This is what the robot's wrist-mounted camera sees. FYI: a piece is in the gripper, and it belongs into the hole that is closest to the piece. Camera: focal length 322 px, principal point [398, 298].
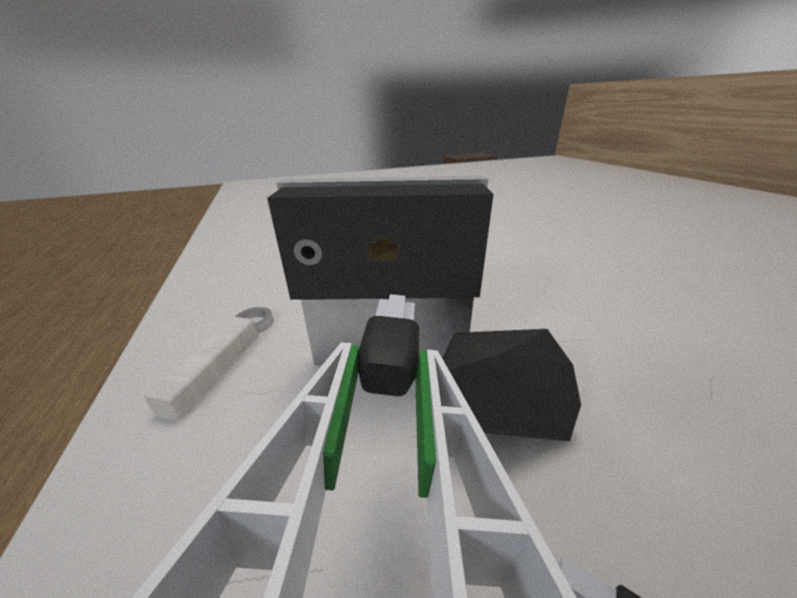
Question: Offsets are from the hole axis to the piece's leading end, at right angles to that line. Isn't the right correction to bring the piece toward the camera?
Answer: Yes

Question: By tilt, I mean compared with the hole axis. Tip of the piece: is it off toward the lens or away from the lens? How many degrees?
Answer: Away from the lens, 3°

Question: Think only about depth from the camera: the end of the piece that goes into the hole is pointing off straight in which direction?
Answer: Away from the camera

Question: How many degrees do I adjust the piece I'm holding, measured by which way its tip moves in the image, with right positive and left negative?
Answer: -4°

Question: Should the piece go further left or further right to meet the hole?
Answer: left

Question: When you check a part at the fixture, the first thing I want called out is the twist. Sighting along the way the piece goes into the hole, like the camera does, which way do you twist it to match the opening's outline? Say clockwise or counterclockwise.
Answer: counterclockwise
